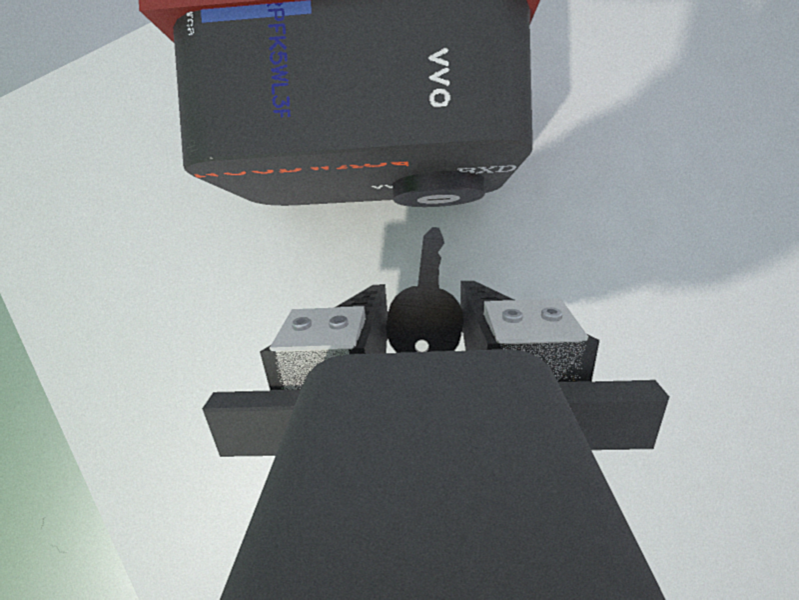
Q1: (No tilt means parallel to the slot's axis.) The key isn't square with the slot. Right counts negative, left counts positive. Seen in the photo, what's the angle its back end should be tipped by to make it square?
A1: -9°
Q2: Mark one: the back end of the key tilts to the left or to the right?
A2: left
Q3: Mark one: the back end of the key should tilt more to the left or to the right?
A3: right
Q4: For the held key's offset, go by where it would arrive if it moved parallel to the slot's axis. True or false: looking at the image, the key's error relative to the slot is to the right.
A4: False
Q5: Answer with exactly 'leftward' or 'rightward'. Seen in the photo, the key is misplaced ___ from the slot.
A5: leftward
